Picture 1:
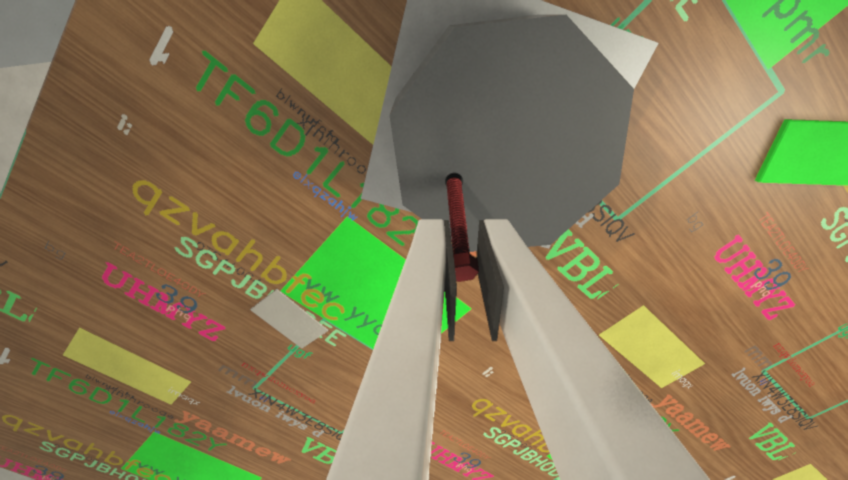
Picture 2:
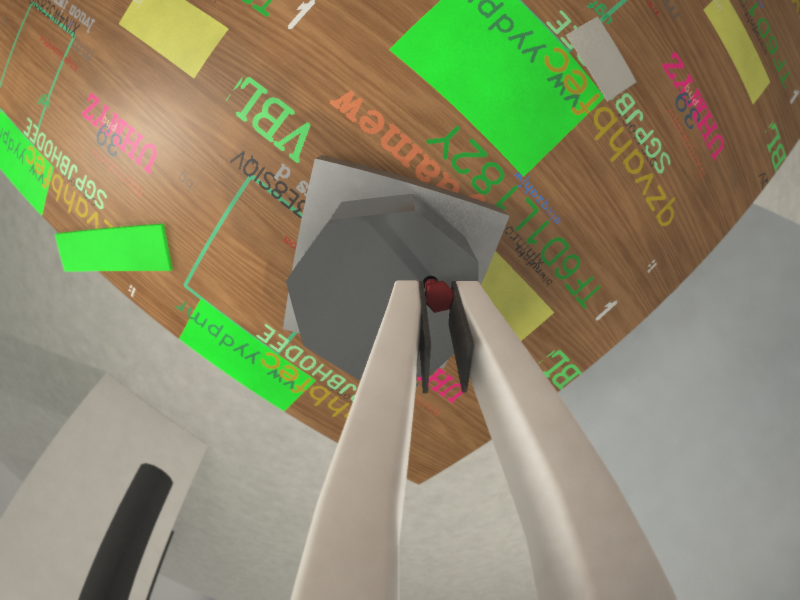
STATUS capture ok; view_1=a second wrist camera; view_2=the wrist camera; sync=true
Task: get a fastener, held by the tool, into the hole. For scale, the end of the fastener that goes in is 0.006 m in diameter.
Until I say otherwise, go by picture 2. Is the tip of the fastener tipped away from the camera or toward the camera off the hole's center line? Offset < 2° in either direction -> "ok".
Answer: away

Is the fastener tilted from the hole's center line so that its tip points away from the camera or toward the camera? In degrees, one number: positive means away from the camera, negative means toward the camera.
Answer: 20
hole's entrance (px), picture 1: [454, 181]
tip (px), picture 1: [453, 183]
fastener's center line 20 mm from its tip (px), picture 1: [457, 221]
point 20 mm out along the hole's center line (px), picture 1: [457, 202]
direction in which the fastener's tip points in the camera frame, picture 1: [-0.02, -0.77, 0.64]
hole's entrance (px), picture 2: [430, 283]
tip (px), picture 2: [431, 285]
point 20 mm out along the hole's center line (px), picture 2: [434, 305]
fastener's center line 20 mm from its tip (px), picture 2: [434, 290]
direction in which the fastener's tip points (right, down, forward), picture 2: [0.02, -0.13, 0.99]
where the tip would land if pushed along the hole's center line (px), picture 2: [431, 283]
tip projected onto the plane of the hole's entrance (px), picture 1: [453, 181]
